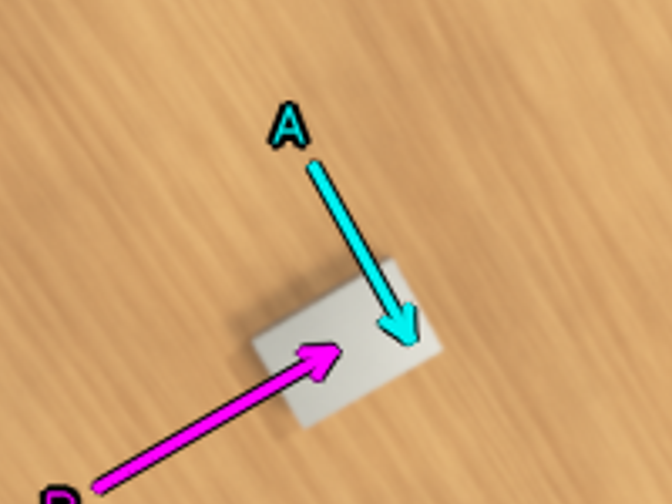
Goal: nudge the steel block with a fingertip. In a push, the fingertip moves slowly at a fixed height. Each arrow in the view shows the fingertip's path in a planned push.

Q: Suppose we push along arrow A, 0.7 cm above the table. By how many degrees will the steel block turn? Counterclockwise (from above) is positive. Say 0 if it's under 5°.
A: -51
